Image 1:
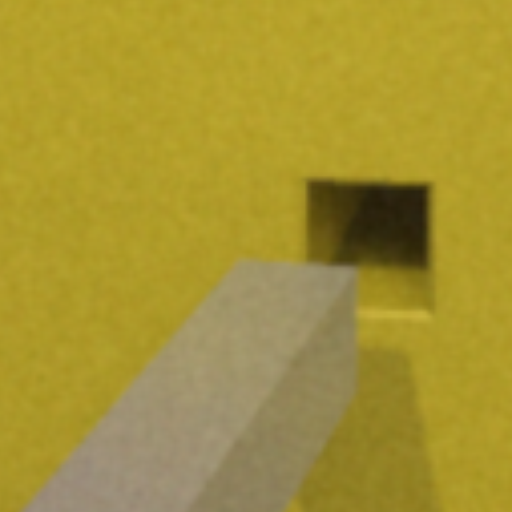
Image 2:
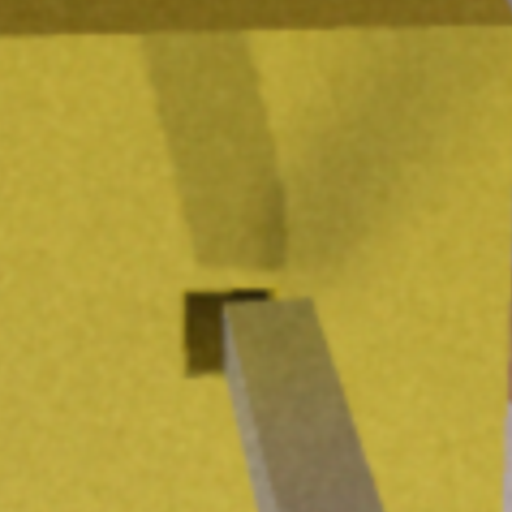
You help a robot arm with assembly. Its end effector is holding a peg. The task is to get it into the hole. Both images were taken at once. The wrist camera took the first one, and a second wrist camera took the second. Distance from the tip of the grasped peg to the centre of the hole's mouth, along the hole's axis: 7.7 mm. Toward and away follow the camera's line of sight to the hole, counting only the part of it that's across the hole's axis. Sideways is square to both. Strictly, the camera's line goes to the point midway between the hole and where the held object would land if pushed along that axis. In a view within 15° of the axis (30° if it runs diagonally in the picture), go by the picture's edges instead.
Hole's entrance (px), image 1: [366, 248]
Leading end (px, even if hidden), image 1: [299, 322]
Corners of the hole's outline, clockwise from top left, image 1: [305, 183], [429, 188], [428, 313], [304, 308]
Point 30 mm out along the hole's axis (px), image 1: [284, 416]
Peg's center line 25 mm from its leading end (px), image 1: [187, 478]
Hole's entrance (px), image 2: [231, 332]
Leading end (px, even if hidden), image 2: [268, 338]
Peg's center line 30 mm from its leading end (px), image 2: [309, 479]
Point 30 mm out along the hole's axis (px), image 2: [241, 469]
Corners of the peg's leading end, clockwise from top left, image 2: [227, 305], [307, 299], [308, 370], [230, 376]
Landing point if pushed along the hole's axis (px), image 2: [264, 306]
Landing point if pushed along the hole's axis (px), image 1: [319, 284]
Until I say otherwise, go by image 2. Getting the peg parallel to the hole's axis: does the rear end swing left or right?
Left
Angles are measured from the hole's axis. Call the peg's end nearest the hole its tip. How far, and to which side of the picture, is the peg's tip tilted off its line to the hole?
4° to the left
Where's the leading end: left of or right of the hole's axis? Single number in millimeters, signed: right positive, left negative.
3.9
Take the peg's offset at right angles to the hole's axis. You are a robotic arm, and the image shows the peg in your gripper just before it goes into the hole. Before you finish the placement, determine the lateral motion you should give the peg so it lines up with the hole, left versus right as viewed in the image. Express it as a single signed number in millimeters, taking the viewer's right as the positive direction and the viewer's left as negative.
-3.9 mm
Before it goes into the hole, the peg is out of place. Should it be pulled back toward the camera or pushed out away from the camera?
Pushed out
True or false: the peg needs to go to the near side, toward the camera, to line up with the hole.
False
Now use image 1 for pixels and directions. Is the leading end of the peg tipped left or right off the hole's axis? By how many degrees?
Right, 4°
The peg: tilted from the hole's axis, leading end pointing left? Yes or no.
No
